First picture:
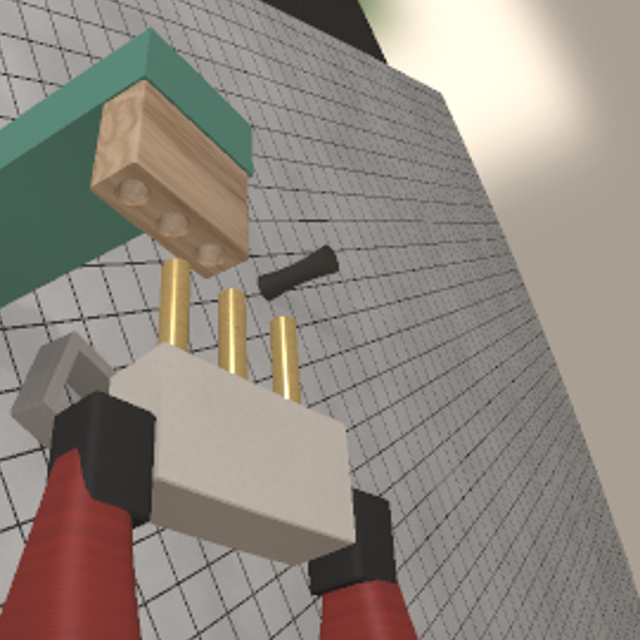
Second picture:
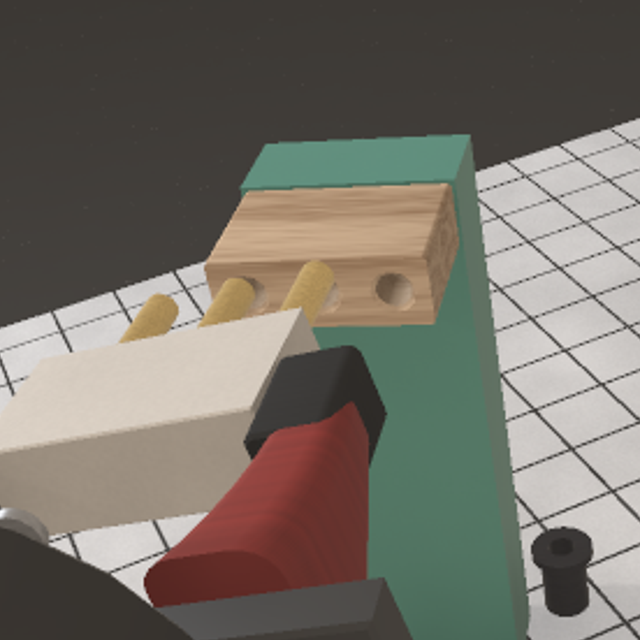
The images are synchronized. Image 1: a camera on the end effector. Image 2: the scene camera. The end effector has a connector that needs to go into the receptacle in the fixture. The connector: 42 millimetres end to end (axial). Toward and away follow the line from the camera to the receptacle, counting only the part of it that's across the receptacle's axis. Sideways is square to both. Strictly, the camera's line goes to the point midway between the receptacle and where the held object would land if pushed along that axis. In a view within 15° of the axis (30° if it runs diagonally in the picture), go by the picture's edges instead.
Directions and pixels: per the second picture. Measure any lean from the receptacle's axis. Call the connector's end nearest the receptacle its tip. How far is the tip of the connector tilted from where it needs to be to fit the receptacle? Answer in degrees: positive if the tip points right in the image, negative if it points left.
+1.7°
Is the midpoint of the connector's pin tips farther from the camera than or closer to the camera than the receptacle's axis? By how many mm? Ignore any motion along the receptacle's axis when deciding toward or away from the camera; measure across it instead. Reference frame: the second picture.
12.6 mm closer
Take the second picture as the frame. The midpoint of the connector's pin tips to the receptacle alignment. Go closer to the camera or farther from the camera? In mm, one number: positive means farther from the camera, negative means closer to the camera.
12.6
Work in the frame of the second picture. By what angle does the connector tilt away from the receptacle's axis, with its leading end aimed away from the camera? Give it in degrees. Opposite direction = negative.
0.6
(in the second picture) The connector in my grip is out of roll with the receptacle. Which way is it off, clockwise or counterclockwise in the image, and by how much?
Counterclockwise, by 11.2°.
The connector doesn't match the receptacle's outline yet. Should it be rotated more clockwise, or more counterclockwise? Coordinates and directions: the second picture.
It should be rotated more clockwise.
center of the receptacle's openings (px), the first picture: (172, 225)
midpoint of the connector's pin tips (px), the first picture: (231, 297)
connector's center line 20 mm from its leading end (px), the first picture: (233, 398)
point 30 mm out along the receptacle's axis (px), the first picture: (165, 352)
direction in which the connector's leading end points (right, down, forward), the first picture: [-0.01, -0.70, 0.71]
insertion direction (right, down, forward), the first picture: [0.00, -0.72, 0.69]
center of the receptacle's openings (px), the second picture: (319, 294)
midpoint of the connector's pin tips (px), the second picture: (238, 292)
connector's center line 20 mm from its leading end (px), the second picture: (191, 372)
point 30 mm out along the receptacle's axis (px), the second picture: (270, 405)
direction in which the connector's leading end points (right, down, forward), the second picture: [0.19, -0.59, 0.78]
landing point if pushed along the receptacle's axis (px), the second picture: (286, 201)
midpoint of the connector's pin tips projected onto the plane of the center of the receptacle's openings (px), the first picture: (231, 185)
